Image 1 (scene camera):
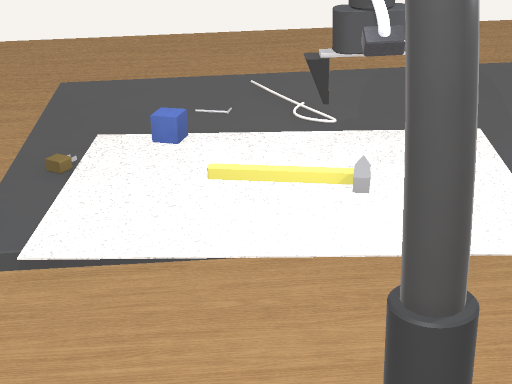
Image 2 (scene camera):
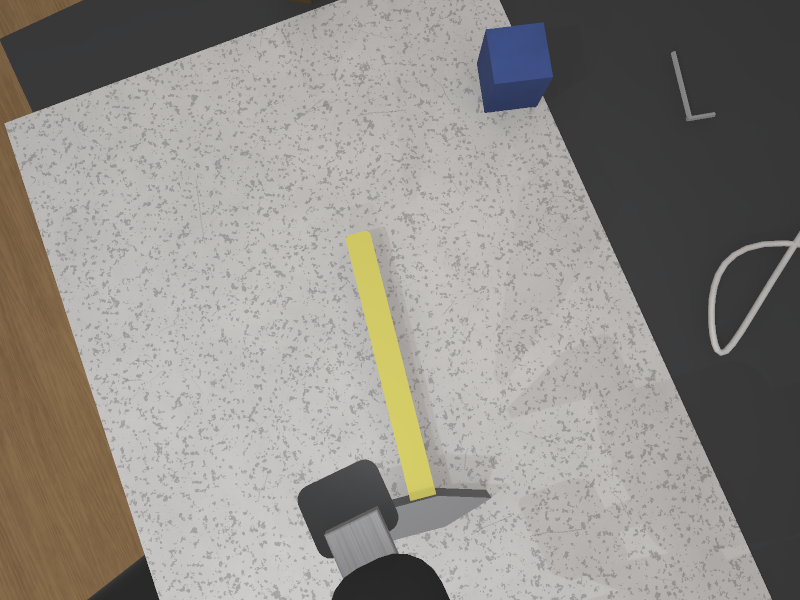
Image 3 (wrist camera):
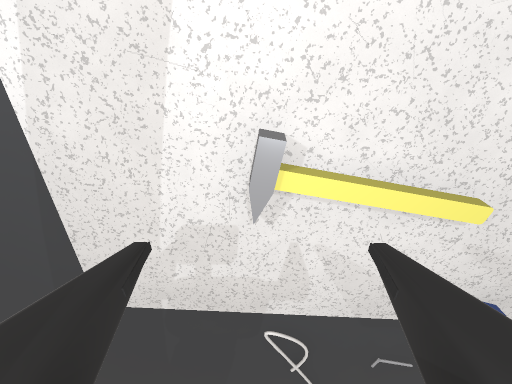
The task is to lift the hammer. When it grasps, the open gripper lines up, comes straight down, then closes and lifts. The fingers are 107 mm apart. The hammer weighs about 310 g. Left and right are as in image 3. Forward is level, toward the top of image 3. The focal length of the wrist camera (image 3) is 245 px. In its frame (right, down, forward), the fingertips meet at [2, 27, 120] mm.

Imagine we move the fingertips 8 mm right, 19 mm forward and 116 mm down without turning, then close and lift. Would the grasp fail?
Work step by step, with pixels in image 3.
Open fingertips: [206, 135] and [330, 135]
Their height above the table: 5 mm
Way in: clear.
The fingers overlap it by 17 mm from their tips.
Width at the pads: 22 mm
Once gripped, the pads press on it about 5° from head-on.
Weight: about 310 g
Center of mass: [281, 175], 36 mm horizontally from the middle of where it's gripped
The pads can hold that.
Answer: No.
